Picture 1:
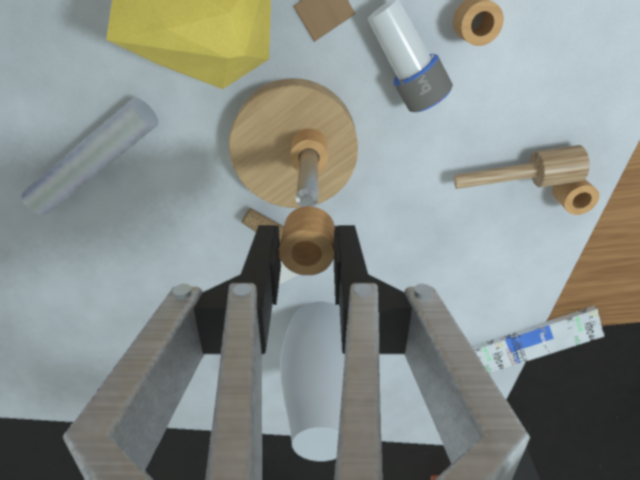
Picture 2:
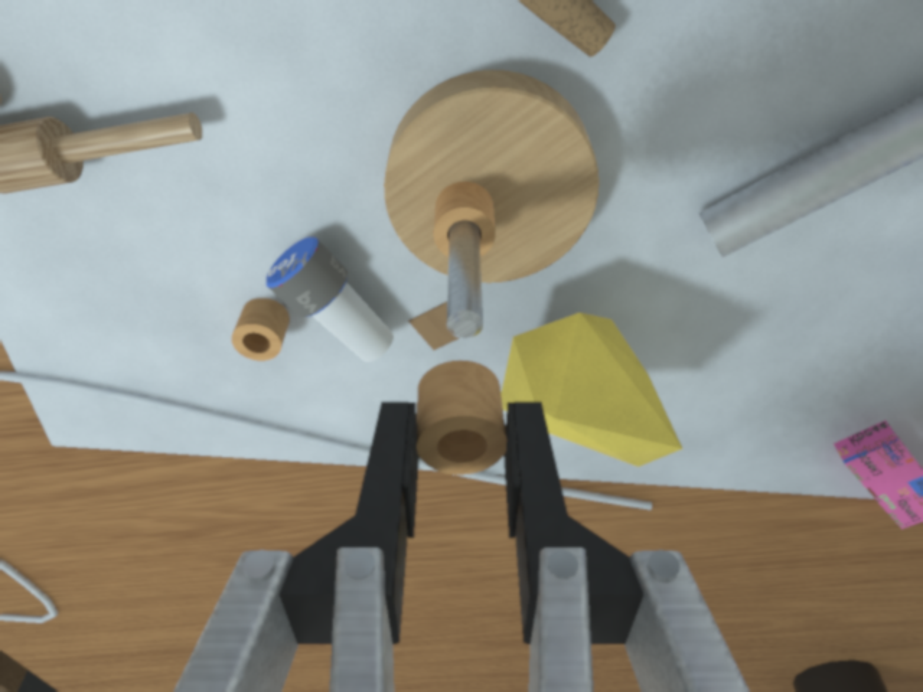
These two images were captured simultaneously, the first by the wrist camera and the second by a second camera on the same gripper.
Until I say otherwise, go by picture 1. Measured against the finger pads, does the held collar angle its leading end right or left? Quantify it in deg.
right, 3°
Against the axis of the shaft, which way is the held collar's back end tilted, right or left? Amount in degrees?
left, 3°
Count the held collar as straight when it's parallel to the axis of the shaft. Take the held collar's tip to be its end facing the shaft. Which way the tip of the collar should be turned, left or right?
It should be turned to the left.
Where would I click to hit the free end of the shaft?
(306, 200)
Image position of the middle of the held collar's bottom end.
(309, 227)
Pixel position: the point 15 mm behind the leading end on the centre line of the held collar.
(306, 252)
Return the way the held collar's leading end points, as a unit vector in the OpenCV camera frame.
[0.05, -0.55, 0.83]
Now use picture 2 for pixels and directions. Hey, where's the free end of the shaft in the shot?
(465, 329)
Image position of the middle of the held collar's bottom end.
(458, 389)
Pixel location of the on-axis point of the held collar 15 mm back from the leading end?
(461, 443)
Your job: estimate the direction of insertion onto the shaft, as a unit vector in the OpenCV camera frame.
[0.00, -0.66, 0.75]
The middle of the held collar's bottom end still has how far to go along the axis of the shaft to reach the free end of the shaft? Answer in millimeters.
20.4 mm
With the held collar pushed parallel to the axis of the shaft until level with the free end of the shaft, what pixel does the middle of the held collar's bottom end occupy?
(459, 329)
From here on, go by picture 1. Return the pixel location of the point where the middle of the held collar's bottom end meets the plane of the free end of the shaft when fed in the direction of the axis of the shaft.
(310, 200)
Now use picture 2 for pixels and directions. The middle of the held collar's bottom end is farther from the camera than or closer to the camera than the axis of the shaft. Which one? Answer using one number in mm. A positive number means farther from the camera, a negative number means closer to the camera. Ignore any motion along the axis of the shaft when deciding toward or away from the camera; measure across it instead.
0.0
